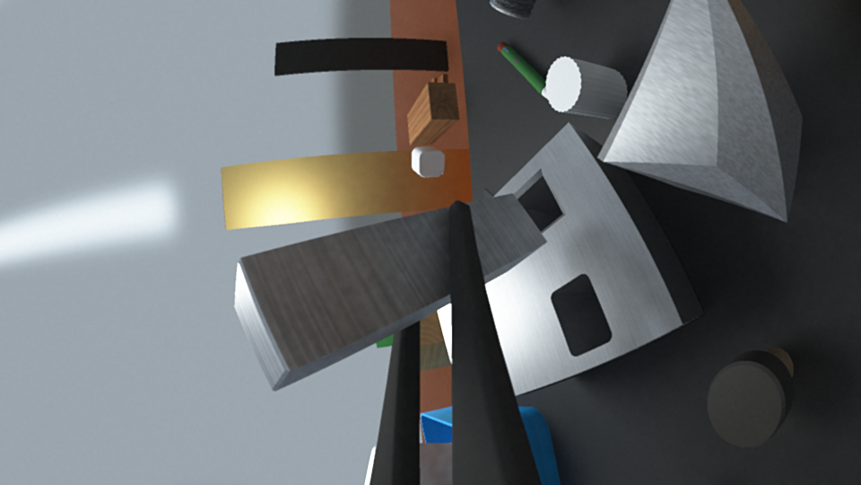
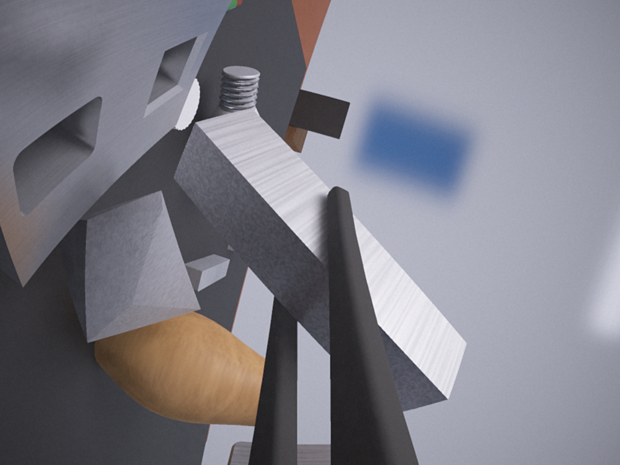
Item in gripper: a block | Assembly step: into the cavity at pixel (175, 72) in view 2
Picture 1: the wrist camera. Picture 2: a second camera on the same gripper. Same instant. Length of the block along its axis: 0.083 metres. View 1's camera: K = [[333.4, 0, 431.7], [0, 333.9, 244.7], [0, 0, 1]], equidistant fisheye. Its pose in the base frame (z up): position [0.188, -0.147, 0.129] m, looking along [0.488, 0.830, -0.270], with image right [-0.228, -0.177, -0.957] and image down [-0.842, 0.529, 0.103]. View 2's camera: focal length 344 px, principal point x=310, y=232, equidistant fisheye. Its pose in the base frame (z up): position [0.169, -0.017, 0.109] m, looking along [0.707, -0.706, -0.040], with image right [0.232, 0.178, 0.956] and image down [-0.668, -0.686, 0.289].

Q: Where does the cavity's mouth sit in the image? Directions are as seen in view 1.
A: x=533, y=207
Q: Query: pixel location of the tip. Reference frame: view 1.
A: x=511, y=233
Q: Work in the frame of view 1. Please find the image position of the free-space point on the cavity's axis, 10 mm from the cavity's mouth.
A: x=517, y=202
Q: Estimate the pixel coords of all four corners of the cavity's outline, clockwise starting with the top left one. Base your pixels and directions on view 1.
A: x=509, y=203, x=540, y=174, x=560, y=212, x=525, y=241
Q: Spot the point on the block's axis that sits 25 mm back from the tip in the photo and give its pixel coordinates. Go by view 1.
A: x=465, y=251
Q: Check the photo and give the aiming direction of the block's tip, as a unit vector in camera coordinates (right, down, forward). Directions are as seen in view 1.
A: [0.68, -0.23, 0.70]
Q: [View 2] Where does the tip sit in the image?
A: x=210, y=141
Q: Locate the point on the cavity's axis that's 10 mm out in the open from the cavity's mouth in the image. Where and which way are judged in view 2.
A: x=201, y=88
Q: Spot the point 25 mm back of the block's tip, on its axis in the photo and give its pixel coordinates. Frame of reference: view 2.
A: x=274, y=211
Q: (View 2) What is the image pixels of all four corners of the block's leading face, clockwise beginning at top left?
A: x=195, y=122, x=248, y=108, x=223, y=155, x=174, y=174
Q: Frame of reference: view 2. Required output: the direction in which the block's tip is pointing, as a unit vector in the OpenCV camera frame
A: [-0.67, -0.74, 0.06]
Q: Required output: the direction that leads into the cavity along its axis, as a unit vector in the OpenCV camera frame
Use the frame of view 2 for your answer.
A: [-0.82, -0.52, -0.22]
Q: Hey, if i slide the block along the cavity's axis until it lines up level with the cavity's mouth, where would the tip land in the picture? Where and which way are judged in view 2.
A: x=140, y=97
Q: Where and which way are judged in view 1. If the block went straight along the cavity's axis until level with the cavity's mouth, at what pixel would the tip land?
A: x=551, y=241
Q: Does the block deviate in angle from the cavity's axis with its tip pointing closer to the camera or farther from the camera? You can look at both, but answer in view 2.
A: farther
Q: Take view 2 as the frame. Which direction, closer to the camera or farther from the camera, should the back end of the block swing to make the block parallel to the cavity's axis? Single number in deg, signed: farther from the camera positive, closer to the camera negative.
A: 18
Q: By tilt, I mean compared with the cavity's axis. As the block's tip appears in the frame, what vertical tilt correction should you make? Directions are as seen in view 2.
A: Tip tilted down
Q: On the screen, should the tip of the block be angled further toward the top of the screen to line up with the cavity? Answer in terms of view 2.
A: No
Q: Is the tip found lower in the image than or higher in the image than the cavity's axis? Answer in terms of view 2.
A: lower
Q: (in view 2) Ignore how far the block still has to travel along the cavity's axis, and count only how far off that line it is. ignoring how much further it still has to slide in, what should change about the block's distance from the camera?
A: make it farther
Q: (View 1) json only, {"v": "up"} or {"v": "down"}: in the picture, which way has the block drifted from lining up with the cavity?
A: {"v": "down"}
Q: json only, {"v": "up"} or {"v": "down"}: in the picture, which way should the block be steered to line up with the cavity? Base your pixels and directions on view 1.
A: {"v": "up"}
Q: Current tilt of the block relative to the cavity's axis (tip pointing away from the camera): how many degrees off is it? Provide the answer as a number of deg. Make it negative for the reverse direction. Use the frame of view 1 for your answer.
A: 16
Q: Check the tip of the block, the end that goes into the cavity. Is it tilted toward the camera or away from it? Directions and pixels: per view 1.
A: Away from it
